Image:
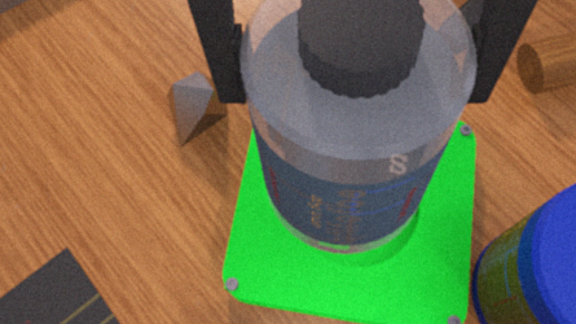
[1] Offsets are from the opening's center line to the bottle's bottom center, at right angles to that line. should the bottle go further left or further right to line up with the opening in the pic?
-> further right
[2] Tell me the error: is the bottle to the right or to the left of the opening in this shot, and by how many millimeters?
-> To the left, 9.0 millimeters
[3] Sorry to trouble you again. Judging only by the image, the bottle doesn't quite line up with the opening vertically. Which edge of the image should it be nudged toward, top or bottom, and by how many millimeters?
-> Top, 5.7 mm
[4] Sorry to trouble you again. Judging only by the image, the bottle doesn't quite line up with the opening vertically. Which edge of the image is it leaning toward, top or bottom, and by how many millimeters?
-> Bottom, 5.7 mm
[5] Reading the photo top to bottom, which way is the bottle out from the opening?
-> Toward the bottom
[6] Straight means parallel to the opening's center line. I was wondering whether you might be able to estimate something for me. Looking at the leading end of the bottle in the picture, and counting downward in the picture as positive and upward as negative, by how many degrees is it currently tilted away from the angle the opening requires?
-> +4°
